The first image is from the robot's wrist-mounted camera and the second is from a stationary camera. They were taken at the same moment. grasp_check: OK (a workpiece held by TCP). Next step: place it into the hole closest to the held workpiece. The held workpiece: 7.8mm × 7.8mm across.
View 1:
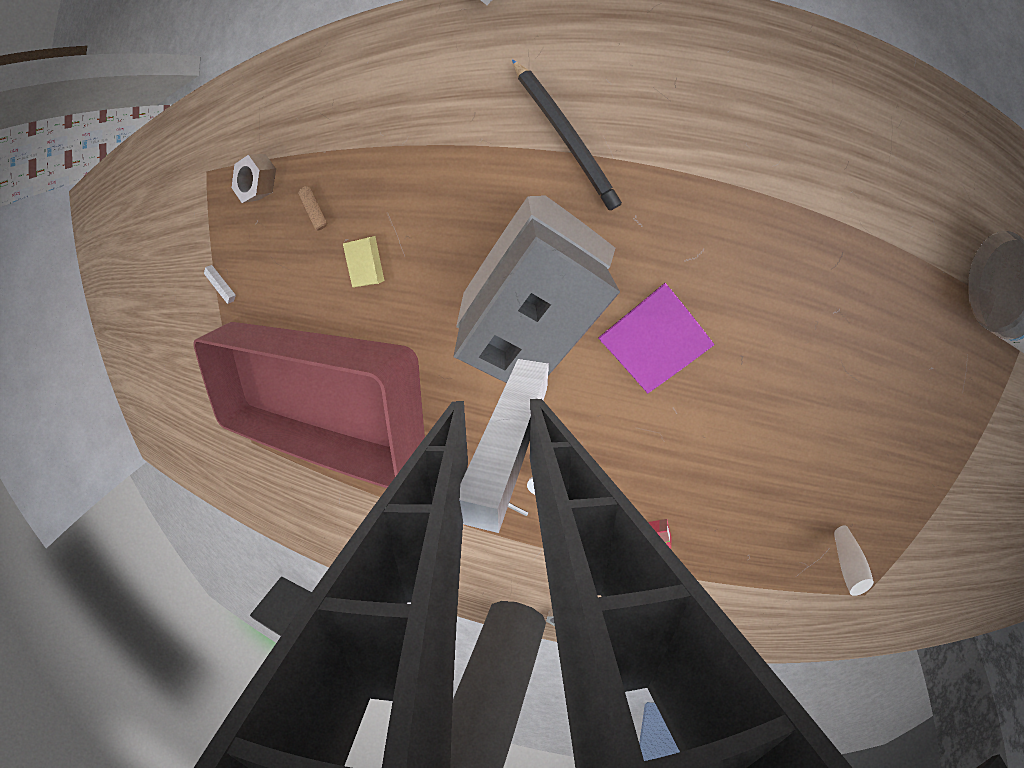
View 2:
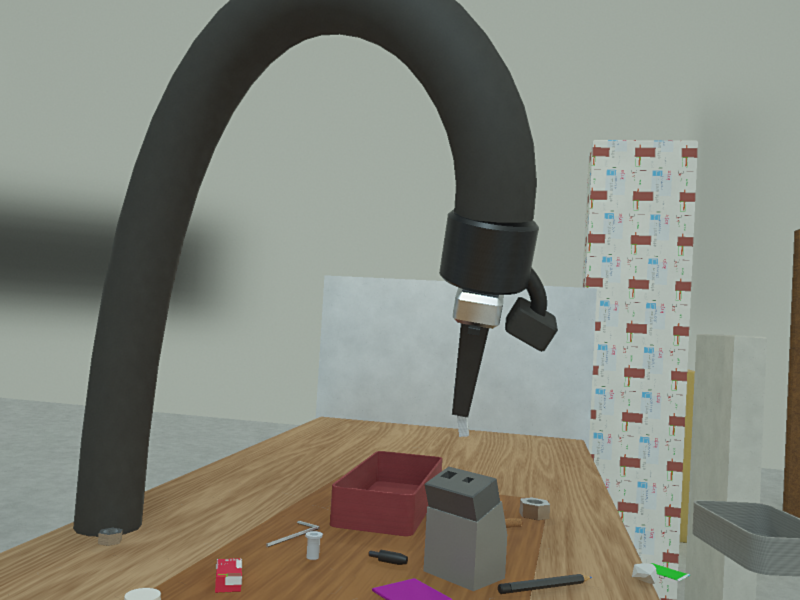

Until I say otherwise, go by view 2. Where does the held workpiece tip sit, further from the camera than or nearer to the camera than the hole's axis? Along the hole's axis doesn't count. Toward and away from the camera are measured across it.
further
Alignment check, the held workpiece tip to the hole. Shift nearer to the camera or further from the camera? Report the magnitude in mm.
2.2 mm nearer
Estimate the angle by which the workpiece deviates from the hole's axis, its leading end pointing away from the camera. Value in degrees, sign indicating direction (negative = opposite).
-15
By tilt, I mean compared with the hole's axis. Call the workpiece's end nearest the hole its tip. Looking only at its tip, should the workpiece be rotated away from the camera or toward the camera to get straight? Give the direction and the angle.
Away from the camera, 15°
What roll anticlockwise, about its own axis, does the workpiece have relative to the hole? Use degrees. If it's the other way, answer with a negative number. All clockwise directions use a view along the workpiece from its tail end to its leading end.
33
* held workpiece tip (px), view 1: (532, 374)
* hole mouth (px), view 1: (534, 307)
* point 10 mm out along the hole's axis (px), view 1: (536, 322)
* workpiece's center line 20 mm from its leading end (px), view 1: (511, 427)
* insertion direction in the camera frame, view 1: [-0.01, -0.62, 0.78]
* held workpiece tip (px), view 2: (464, 435)
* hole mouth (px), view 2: (468, 479)
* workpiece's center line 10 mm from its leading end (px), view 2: (462, 424)
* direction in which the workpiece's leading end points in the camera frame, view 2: [0.11, 0.99, -0.04]
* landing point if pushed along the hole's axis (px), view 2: (471, 478)
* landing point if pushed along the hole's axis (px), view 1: (526, 300)
